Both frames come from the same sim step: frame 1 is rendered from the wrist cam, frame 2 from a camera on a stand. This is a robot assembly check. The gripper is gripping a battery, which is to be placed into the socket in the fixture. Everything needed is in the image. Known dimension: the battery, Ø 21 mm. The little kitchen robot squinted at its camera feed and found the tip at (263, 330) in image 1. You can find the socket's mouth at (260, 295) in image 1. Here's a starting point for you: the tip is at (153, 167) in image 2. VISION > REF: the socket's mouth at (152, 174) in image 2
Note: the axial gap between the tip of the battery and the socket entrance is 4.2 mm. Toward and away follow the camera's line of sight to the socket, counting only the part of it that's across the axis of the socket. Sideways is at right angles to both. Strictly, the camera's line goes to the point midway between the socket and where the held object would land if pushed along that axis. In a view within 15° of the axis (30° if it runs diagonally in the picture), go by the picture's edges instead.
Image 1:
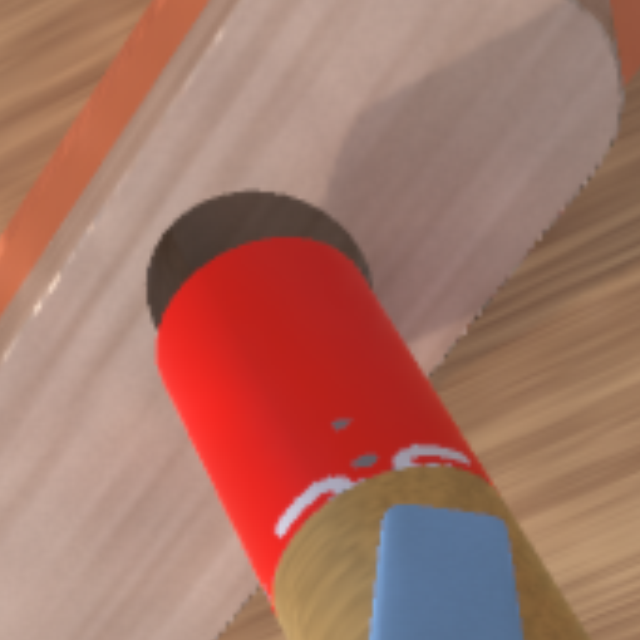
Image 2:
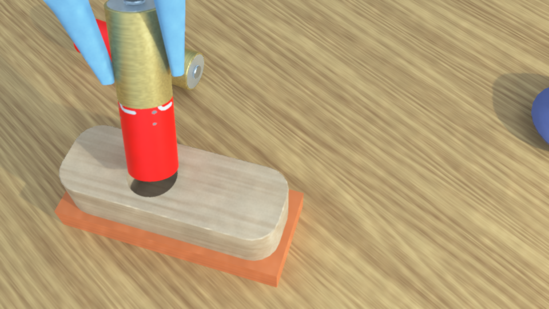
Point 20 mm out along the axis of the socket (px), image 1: (241, 404)
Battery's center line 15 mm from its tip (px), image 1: (318, 428)
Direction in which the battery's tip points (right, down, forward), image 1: [-0.38, -0.65, 0.66]
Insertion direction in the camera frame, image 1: [0.00, -0.57, 0.82]
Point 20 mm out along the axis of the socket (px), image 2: (142, 148)
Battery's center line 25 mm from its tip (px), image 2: (147, 115)
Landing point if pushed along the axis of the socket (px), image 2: (155, 172)
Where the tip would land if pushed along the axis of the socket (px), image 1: (267, 308)

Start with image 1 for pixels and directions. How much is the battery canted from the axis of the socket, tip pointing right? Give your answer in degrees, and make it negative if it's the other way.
-24

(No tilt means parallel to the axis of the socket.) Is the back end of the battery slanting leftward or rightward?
It slants rightward.

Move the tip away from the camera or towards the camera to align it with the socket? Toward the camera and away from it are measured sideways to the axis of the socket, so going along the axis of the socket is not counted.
Towards

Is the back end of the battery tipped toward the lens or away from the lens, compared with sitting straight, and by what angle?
Away from the lens, 5°

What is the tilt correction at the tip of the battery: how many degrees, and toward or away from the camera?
5° away from the camera

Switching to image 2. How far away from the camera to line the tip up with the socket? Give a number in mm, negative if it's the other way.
-0.5
